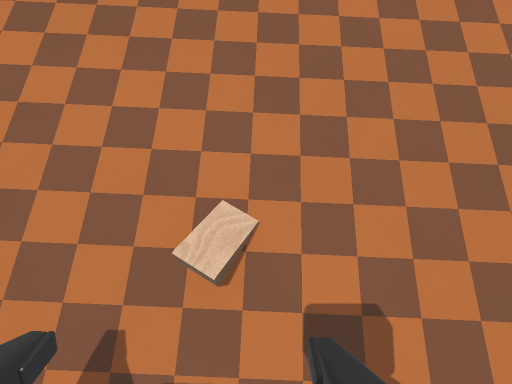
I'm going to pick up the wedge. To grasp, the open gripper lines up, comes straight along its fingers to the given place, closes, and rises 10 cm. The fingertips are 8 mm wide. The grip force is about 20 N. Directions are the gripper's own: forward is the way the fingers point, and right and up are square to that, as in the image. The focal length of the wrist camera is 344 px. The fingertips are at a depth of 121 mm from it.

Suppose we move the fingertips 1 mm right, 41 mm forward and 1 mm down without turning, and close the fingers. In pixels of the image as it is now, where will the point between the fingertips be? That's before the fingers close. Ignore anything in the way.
[202, 282]

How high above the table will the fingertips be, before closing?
11 mm

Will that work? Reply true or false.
false
